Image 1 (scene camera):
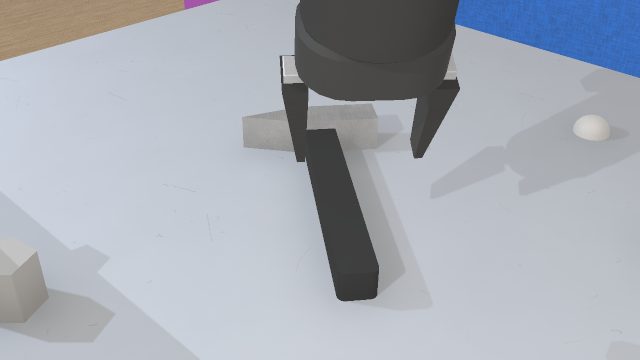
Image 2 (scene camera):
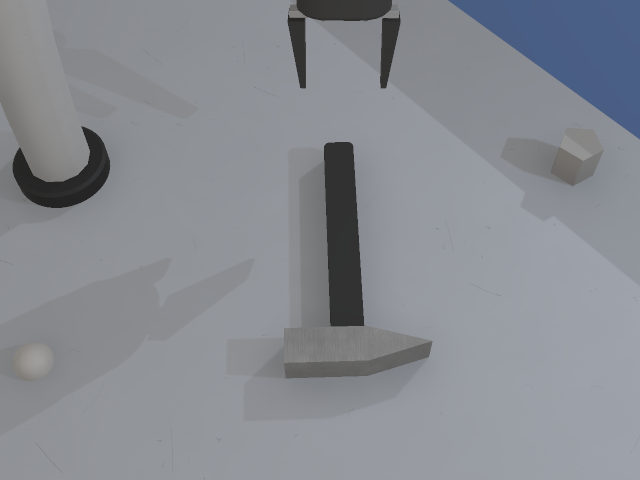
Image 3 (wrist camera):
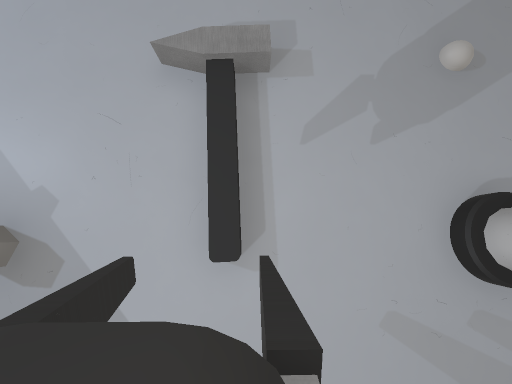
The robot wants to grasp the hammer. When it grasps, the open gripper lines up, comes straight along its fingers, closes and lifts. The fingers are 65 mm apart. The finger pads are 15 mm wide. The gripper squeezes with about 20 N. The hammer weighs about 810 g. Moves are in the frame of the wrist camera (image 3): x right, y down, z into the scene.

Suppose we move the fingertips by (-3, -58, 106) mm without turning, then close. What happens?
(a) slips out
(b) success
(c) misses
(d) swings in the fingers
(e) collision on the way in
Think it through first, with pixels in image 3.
Open fingertips: (188, 173) and (255, 173)
Their height above the table: 16 mm
Way in: clear.
The fingers overlap it by 11 mm from their tips.
Width at the pads: 28 mm
Once gripped, the pads press on it head-on.
Weight: about 810 g
Center of mass: (224, 61)
That's more twist than the pads can resist.
Answer: d

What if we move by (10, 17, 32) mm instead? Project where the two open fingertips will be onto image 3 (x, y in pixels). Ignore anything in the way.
(175, 279) and (274, 278)
